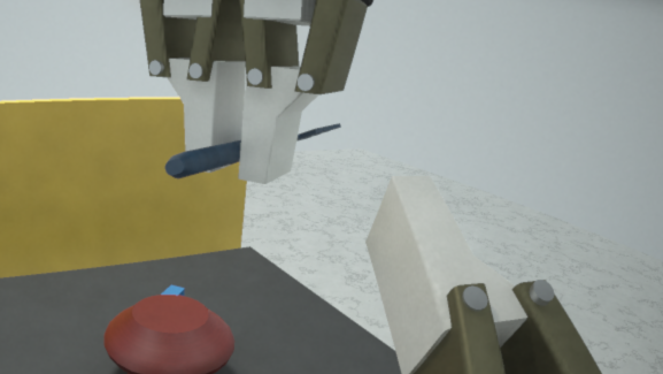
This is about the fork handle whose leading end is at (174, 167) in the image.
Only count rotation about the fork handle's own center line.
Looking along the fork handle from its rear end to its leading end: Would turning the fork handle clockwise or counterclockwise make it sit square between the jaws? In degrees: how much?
26.1 deg counterclockwise
